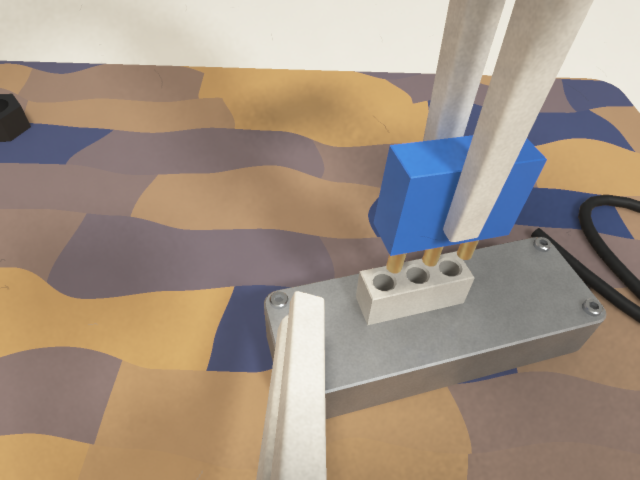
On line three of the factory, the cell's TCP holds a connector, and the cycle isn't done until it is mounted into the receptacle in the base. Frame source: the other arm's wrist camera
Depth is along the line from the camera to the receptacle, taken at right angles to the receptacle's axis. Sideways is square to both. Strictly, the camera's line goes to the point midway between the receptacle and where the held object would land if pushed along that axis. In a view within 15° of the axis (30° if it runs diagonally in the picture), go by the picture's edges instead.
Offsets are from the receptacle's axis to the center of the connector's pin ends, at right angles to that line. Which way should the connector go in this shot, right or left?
It should go left.

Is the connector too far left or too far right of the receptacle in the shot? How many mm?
Right, 2.6 mm

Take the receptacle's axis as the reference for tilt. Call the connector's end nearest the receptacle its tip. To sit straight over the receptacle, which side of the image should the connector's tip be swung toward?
Right

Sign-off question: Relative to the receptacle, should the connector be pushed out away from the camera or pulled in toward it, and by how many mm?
Out away from the camera, 3.8 mm

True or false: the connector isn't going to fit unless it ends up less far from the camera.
False

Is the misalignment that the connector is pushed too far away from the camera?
No
